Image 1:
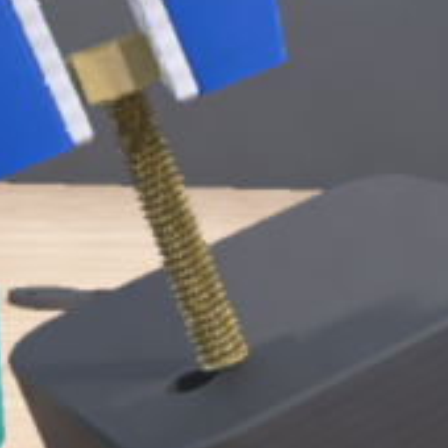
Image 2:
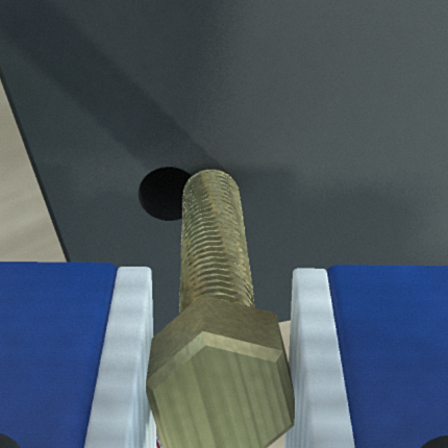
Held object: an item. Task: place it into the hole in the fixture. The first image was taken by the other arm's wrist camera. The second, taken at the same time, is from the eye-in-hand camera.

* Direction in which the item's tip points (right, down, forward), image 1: [0.34, 0.93, 0.16]
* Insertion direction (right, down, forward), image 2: [-0.03, -0.44, 0.90]

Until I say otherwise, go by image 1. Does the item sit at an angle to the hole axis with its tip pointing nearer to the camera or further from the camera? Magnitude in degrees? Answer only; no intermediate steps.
Nearer, 8 degrees

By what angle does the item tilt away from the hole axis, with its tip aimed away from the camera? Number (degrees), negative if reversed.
-8
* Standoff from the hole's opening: 0.5 mm
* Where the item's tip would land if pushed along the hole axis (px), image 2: (210, 192)
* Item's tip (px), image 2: (211, 194)
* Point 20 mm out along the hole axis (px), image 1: (118, 191)
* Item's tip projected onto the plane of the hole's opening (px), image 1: (227, 366)
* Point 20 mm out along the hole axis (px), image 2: (162, 335)
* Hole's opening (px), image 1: (192, 380)
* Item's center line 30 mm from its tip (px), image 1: (113, 69)
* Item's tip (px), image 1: (225, 361)
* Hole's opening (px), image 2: (169, 194)

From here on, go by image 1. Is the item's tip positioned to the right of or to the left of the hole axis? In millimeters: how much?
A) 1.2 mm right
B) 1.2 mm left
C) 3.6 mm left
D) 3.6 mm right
D

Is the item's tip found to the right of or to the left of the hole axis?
Right

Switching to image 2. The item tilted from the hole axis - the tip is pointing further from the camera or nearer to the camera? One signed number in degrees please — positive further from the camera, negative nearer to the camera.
+8

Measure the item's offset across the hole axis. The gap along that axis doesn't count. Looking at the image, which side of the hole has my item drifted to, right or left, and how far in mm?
Right, 3.6 mm

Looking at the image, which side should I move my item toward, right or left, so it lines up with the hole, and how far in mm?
Left, 3.6 mm
